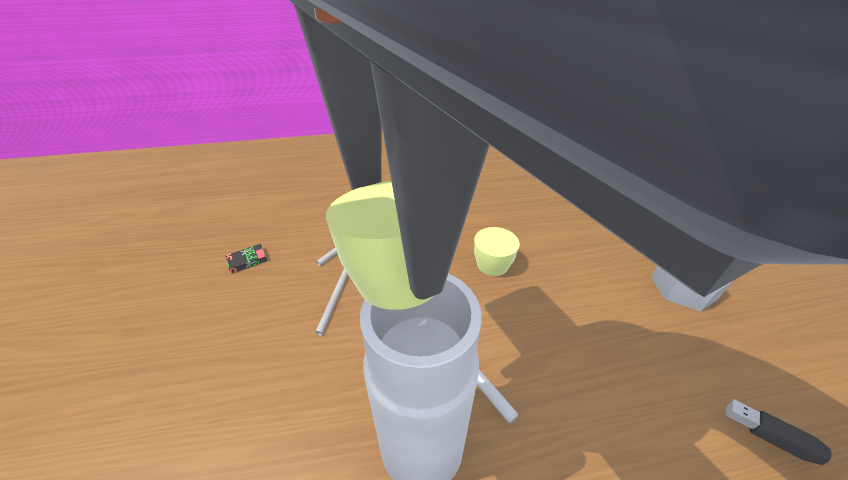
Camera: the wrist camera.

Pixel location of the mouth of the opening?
(420, 311)
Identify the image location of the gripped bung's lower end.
(401, 280)
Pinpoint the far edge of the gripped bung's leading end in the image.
(401, 257)
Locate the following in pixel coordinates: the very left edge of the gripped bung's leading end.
(359, 284)
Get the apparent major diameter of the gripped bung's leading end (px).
83 px
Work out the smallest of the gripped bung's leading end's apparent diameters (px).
51 px
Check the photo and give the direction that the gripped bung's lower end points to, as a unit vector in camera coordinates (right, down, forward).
[0.08, 0.85, 0.52]
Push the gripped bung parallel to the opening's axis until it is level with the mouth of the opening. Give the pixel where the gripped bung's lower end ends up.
(402, 308)
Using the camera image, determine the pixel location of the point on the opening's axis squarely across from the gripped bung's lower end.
(420, 283)
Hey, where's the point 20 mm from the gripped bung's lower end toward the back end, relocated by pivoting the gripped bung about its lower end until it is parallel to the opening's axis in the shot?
(398, 229)
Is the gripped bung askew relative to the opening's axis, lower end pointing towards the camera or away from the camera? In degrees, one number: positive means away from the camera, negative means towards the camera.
-10
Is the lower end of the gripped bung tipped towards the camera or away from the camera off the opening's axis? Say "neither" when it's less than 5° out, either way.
Towards
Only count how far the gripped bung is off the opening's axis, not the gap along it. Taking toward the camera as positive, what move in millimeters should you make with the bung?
1.5 mm
